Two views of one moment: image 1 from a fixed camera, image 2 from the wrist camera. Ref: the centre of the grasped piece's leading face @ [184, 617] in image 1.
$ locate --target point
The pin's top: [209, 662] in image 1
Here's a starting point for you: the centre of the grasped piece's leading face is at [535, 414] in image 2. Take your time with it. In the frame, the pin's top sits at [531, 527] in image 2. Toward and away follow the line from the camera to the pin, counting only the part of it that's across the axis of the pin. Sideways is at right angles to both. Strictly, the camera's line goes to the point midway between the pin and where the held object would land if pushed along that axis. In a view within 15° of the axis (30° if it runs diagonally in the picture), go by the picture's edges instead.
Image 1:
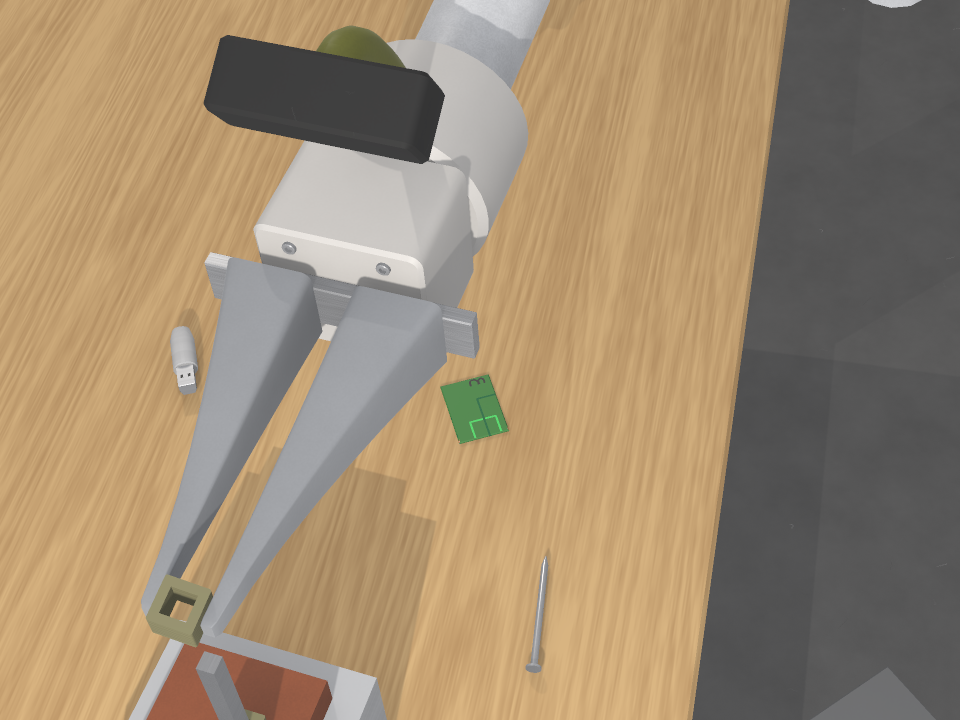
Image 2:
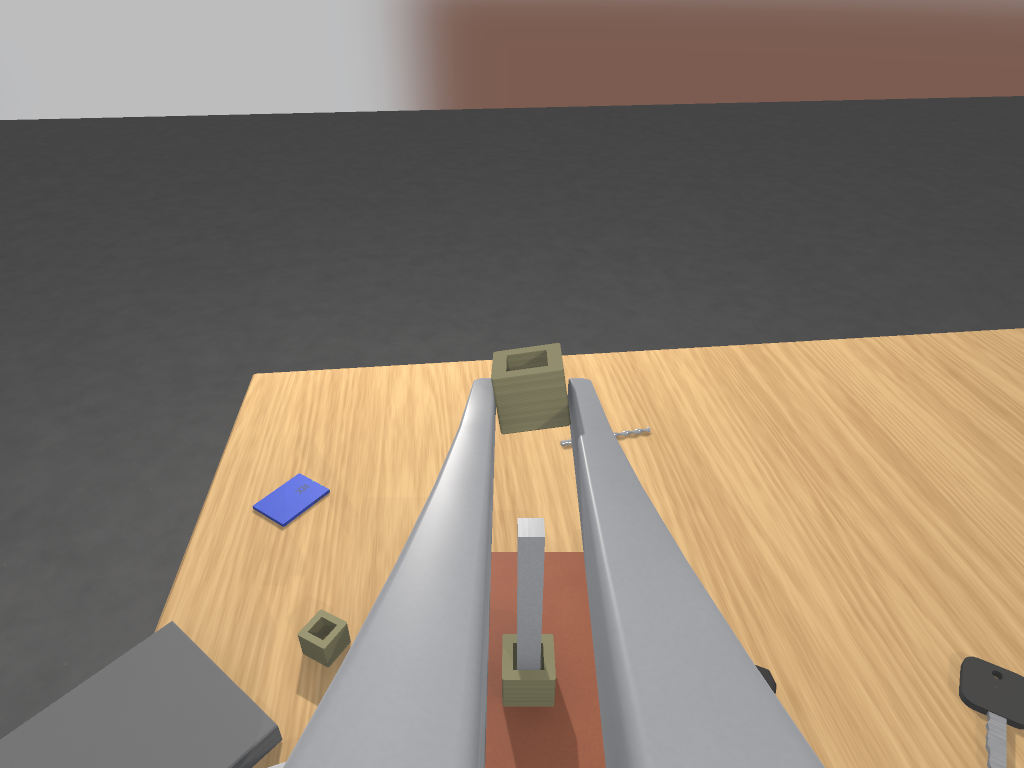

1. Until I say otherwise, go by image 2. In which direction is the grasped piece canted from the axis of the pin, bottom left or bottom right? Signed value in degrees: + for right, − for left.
9.1

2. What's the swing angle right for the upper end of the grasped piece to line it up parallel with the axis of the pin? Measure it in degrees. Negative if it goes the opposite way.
9.1

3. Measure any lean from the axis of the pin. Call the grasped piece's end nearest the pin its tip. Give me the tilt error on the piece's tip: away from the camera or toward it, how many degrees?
Toward the camera, 7.9°

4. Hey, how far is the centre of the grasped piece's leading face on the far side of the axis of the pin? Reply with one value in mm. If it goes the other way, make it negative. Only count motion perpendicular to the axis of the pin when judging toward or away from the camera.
2

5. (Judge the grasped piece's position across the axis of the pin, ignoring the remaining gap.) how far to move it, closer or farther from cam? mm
closer, 2 mm

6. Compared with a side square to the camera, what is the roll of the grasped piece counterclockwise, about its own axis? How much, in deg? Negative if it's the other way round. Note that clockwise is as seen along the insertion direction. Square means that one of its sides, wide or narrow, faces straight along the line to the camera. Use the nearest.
-3.0

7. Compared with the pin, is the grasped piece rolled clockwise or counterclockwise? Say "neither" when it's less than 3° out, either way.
neither
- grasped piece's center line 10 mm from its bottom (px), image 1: [179, 607]
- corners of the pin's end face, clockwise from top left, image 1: [204, 651], [222, 656], [213, 674], [195, 668]
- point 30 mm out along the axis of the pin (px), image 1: [189, 616]
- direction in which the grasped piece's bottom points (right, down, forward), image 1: [-0.05, 0.46, 0.89]
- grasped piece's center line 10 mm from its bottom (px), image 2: [528, 372]
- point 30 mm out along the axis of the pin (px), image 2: [533, 425]
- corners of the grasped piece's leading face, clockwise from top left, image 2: [502, 403], [566, 395], [571, 426], [500, 435]
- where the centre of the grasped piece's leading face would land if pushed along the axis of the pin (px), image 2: [532, 522]
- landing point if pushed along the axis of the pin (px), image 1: [205, 666]

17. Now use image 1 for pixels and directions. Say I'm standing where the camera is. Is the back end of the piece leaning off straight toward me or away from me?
Toward

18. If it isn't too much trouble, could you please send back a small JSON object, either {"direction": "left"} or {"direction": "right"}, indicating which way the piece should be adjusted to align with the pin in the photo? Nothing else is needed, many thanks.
{"direction": "right"}
